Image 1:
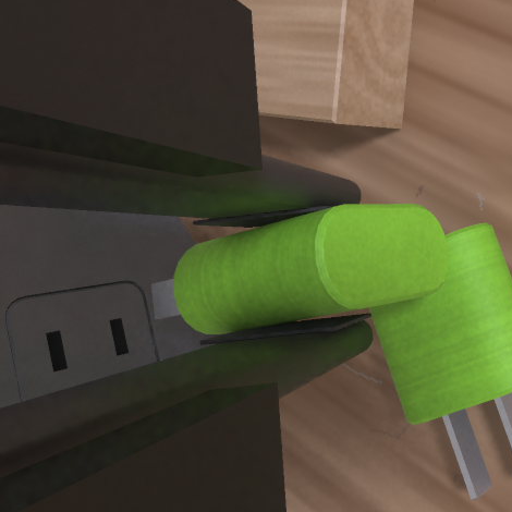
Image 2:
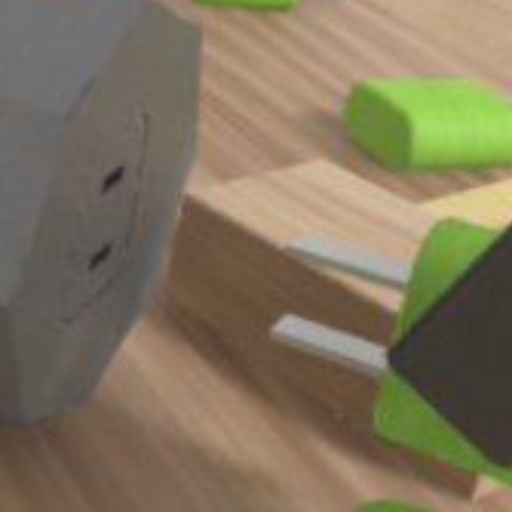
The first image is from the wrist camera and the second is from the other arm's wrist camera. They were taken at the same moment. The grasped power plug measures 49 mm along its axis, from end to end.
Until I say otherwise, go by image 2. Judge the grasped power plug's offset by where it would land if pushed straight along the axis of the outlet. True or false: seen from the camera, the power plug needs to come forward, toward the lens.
True
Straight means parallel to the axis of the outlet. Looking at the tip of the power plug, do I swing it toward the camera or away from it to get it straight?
Toward
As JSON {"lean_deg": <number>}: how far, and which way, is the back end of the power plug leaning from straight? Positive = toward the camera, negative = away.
{"lean_deg": 6.0}
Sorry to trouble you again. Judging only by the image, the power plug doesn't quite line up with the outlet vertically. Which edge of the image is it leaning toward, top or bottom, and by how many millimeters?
Bottom, 1 mm
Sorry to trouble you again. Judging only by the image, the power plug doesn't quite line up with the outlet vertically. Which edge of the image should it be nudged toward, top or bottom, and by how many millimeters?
Top, 1 mm
